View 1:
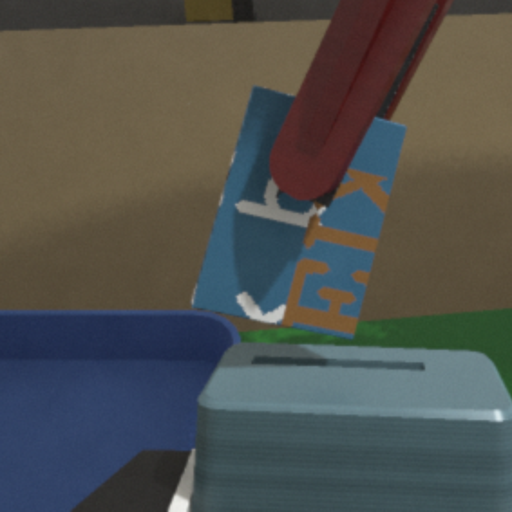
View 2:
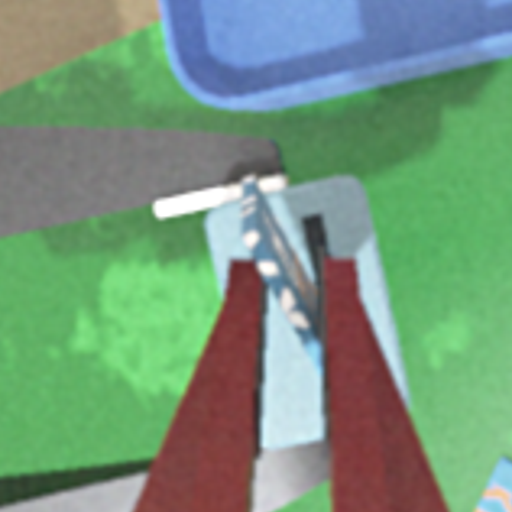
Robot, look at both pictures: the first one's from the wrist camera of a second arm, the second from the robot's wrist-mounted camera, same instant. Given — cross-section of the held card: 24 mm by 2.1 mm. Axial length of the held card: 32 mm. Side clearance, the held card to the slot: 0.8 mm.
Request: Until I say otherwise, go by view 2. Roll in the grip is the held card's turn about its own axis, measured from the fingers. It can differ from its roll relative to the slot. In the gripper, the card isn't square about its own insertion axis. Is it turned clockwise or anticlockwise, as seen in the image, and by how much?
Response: anticlockwise, 28°
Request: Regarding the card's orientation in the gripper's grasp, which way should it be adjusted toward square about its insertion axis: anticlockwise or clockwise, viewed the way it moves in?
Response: Clockwise
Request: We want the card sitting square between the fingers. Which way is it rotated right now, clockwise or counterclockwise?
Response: Right now it's rotated counterclockwise, by 28°.
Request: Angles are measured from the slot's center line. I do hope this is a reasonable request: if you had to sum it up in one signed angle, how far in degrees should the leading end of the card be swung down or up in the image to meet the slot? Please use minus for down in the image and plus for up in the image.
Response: -13°
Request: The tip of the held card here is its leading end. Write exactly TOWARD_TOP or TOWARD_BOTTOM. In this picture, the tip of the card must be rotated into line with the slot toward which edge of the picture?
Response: TOWARD_BOTTOM
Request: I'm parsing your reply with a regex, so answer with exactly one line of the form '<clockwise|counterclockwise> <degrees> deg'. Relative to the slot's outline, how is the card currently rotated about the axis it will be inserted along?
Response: counterclockwise 16 deg
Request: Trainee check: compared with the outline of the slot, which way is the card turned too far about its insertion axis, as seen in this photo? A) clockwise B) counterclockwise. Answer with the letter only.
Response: B
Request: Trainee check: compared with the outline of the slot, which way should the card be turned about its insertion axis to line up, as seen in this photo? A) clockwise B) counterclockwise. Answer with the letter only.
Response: A
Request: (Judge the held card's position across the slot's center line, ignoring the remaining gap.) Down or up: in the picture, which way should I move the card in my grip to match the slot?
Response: down
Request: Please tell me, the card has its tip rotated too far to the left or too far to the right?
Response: Too far to the left.
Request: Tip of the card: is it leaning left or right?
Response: Left.
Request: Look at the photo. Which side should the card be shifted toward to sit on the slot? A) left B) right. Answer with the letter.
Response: B
